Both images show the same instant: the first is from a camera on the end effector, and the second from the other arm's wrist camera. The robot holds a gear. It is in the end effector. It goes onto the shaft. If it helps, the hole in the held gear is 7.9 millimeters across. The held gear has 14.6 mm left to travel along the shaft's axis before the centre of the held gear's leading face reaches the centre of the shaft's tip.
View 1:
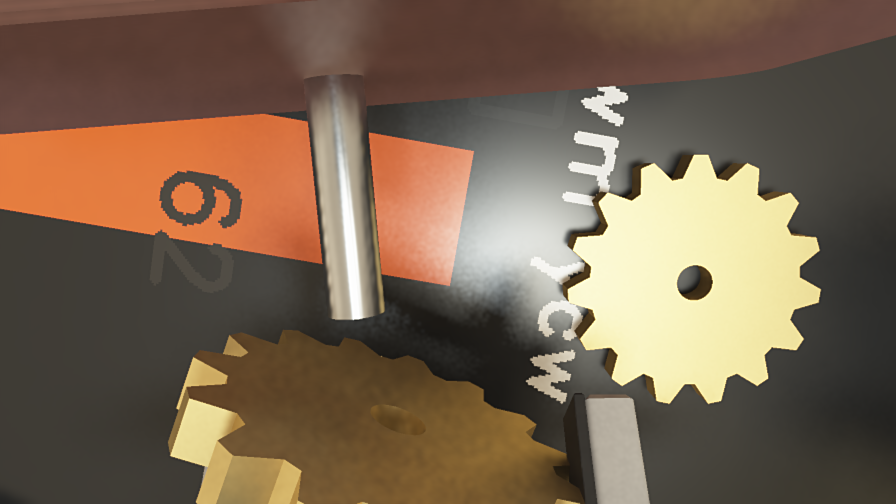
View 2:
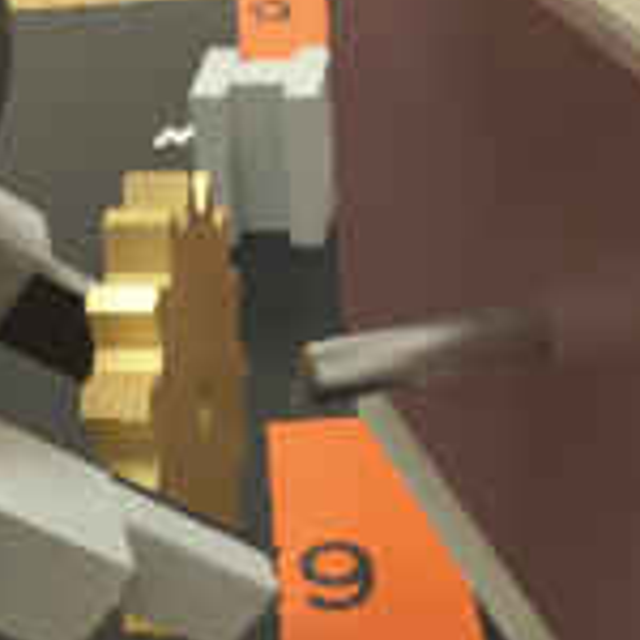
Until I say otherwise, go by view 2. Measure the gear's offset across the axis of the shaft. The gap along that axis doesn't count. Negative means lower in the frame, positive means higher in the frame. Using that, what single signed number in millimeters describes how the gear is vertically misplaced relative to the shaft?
-1 mm
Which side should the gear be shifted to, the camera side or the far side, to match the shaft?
The far side, 5 mm.
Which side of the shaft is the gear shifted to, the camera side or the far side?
The camera side, 5 mm.
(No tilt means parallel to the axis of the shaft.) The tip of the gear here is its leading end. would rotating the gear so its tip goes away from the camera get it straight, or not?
yes
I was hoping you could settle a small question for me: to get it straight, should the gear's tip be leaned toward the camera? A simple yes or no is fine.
No
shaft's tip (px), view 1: (356,312)
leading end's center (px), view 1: (398,419)
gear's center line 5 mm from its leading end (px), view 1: (385,452)
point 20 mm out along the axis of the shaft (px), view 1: (370,454)
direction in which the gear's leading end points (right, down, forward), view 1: [0.35, -0.92, -0.15]
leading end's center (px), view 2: (204,404)
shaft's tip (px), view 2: (310,375)
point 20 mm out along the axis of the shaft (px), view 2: (153,408)
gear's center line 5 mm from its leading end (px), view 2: (163,404)
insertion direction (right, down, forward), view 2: [0.95, -0.20, 0.22]
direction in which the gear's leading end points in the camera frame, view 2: [0.99, 0.00, -0.16]
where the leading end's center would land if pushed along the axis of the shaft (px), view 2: (321,380)
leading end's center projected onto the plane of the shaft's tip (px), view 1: (388,313)
